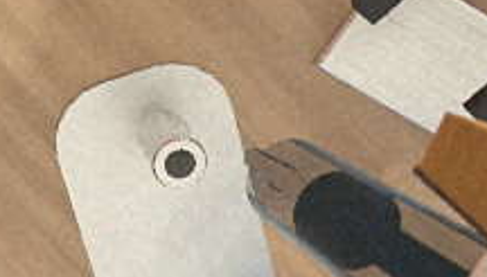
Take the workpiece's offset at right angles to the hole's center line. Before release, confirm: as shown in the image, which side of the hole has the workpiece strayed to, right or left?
Right
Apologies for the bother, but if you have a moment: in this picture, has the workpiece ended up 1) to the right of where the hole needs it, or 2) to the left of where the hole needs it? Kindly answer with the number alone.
1
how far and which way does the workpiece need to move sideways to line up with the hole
9.4 mm left
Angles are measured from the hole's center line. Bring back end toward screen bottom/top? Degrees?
Toward screen bottom, 8.5°
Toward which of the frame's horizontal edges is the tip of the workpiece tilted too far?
Toward the bottom edge
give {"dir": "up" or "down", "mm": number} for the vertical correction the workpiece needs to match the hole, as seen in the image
{"dir": "down", "mm": 5.1}
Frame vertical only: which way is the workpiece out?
Toward the top
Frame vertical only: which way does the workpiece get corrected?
Toward the bottom
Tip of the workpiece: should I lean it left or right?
Right.
